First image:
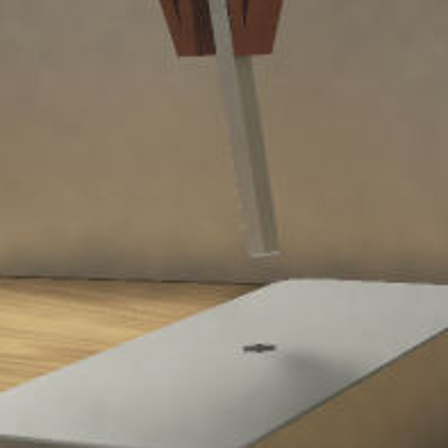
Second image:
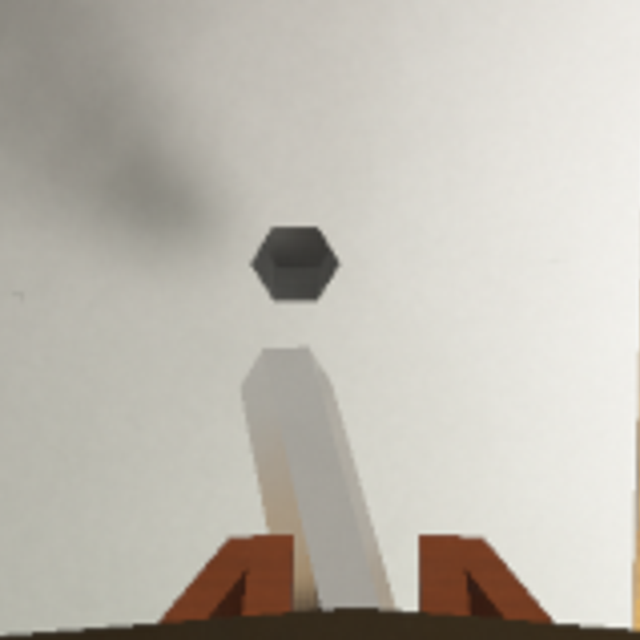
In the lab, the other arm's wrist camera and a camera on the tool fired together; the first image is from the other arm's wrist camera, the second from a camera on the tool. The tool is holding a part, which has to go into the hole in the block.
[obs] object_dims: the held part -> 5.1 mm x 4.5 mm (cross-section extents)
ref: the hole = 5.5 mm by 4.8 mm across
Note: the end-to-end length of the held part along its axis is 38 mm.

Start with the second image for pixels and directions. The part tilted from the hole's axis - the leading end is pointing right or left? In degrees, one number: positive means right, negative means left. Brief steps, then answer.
Leading end at [285, 383]
20 mm back along its center line: [325, 548]
If it were straight, that would be at [273, 544]
The difference has a component of 51.5 px right
At about 20.9 px/mm, that's 51.5 / 20.9 = 2.5 mm
Its tail end leans asin(2.5 / 20) = 7° that way, so its leading end points left
So: -7

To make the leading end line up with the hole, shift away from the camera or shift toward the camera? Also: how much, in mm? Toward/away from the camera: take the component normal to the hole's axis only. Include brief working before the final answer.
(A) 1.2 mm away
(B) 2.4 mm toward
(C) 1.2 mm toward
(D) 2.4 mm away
The second image: leading end at [285, 383], hole at [295, 263]
The first image: leading end at [264, 254], hole at [259, 348]
Let g be the gap along the axis, d the offset away from the second image's camera, and s the offset to the right in the second image
s ≈ -0.1 mm
In the second image it looks 6.6 mm out along the axis: 0.34 g + 0.94 d = 6.6
In the first image it looks 13.0 mm out along the axis: 0.98 g + 0.18 d + 0.12 s = 13.0
Solving: g = 12.8 mm, d = 2.4 mm
So: B
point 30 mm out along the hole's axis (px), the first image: [247, 130]
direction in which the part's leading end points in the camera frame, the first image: [0.14, 0.94, 0.30]
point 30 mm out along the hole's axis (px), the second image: [280, 471]
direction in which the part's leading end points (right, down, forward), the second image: [-0.12, -0.26, 0.96]
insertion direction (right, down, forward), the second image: [0.00, -0.25, 0.97]
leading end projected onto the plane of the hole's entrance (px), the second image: [291, 301]
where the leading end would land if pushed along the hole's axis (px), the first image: [268, 344]

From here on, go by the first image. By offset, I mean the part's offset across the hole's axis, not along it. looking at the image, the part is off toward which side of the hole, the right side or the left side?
the right side

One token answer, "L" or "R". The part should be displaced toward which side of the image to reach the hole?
L
